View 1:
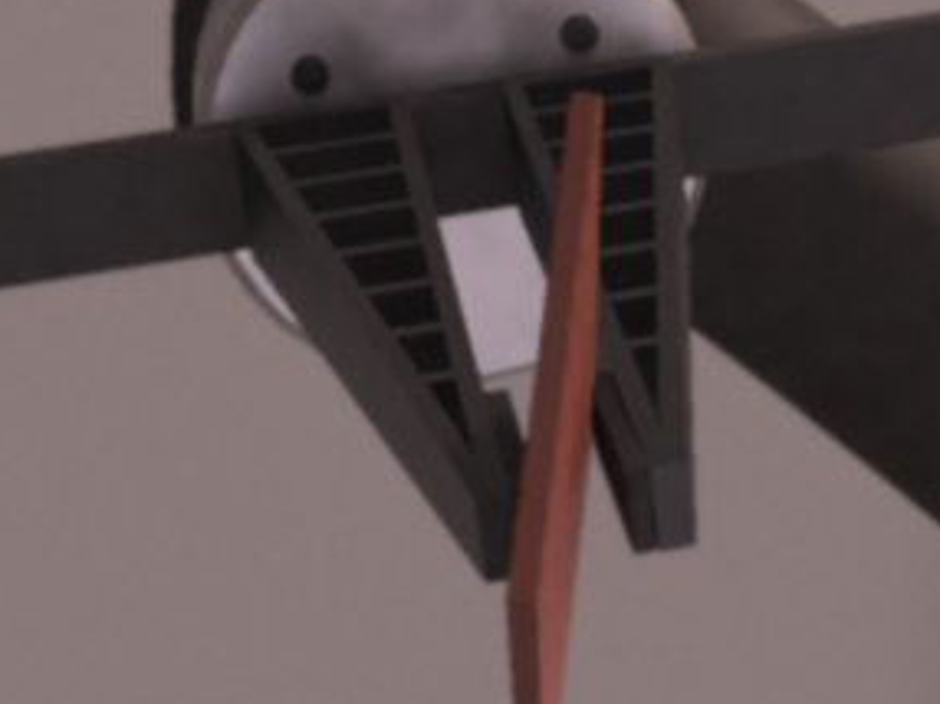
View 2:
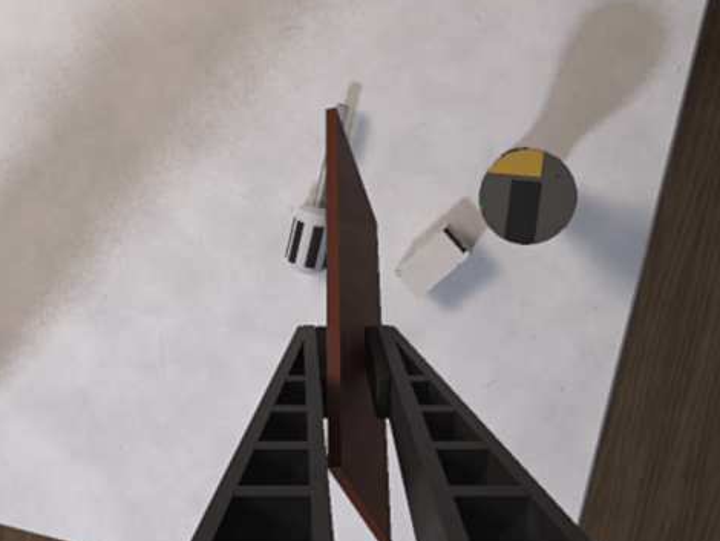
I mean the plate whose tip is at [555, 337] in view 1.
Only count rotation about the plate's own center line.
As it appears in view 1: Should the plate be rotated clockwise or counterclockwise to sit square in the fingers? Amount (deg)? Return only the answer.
17° counterclockwise
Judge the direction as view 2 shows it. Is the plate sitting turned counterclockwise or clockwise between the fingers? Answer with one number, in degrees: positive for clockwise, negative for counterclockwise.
-17
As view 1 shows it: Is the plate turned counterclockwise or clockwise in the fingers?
Clockwise
